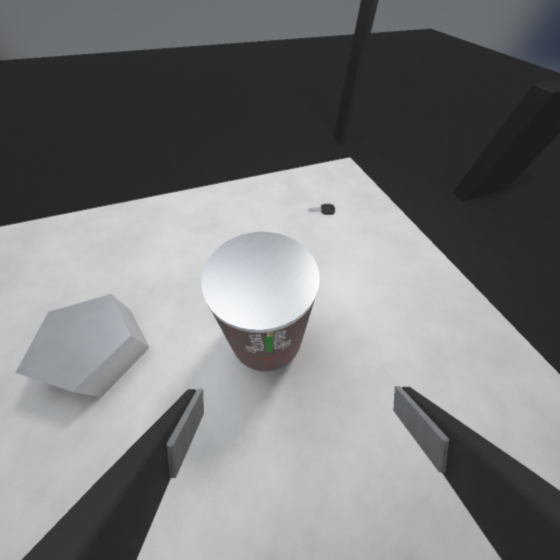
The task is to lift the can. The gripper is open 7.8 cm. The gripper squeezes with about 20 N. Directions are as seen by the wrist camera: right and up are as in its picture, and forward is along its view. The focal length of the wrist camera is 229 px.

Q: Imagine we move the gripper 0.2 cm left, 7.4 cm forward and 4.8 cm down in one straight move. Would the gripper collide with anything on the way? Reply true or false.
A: false

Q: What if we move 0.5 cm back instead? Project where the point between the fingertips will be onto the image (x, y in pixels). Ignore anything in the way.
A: (300, 405)

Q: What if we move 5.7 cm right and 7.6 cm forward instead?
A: (367, 346)

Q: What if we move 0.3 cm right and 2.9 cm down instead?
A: (306, 470)
